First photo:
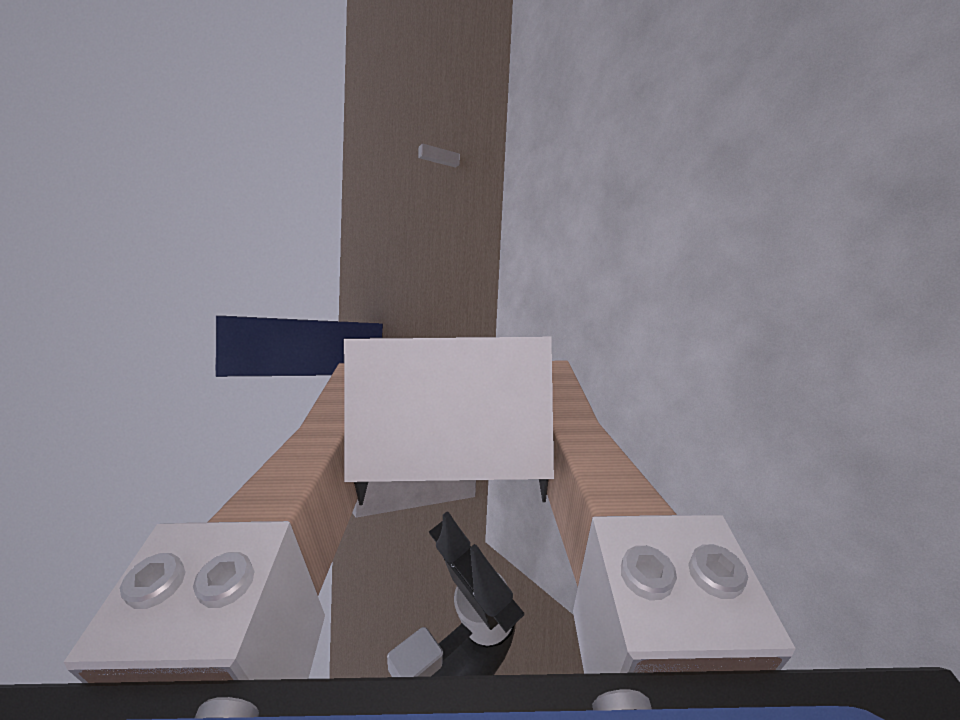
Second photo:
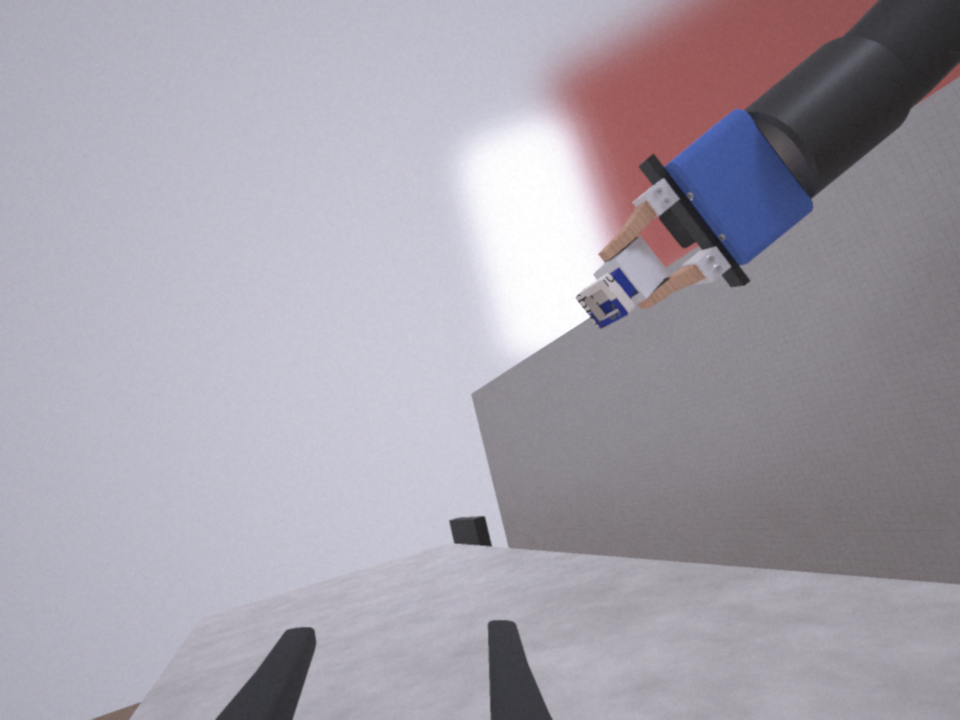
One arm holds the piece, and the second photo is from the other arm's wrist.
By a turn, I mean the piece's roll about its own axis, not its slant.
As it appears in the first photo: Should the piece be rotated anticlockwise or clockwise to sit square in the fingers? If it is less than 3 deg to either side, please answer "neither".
neither
